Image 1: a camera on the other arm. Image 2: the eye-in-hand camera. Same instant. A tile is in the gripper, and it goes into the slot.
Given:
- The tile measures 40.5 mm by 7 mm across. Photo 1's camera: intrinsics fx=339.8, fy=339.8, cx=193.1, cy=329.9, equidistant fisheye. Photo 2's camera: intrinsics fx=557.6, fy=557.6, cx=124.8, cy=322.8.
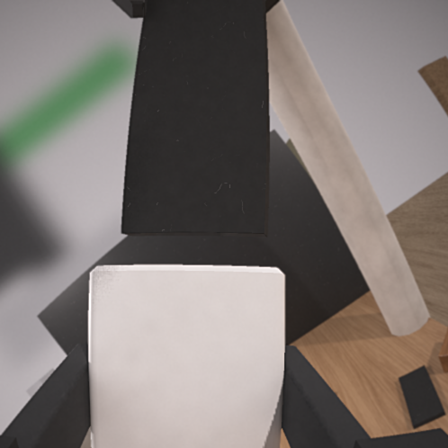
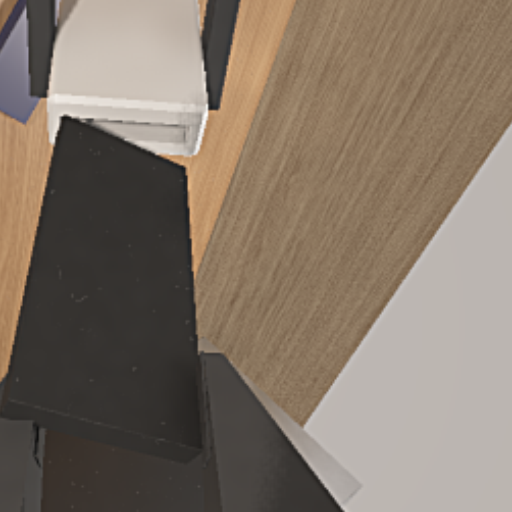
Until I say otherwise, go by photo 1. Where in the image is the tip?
(191, 234)

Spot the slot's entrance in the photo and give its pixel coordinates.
(189, 271)

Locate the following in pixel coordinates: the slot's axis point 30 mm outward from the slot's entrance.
(191, 171)

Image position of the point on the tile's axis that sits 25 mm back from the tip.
(195, 148)

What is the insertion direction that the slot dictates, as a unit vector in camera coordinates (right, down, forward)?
[-0.01, 1.00, 0.00]

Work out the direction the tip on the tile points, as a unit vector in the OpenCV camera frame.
[-0.05, 0.99, 0.17]

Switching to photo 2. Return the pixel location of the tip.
(122, 150)

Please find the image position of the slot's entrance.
(124, 130)

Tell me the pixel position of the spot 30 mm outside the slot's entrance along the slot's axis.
(122, 202)

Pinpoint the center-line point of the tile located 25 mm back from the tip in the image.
(119, 201)

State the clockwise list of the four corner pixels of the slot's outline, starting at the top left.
(58, 116), (190, 125), (186, 144), (59, 135)

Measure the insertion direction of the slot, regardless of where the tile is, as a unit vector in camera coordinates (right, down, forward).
[0.01, -0.86, 0.50]

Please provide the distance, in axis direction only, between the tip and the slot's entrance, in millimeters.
10

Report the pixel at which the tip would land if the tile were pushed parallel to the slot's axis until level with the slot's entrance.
(123, 127)

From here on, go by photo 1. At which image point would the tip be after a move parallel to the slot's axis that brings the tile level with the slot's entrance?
(191, 270)

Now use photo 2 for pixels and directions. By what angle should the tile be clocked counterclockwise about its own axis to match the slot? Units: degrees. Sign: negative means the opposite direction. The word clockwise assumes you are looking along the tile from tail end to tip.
20

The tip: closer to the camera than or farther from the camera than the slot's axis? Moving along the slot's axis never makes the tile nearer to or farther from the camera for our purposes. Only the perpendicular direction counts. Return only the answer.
closer

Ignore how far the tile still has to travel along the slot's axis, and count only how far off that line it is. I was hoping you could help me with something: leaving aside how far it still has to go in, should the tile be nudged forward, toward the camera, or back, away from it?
back

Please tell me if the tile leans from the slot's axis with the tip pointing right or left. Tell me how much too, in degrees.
1° right

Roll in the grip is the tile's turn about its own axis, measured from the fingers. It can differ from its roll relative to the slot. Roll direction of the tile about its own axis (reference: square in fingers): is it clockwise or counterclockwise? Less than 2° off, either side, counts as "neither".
clockwise

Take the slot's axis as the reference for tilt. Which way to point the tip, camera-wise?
Toward the camera.

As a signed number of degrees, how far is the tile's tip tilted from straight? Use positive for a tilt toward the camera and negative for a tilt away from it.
-10°

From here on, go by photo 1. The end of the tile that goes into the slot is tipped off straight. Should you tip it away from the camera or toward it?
toward

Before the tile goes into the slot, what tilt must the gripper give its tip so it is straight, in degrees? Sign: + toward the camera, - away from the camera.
+10°
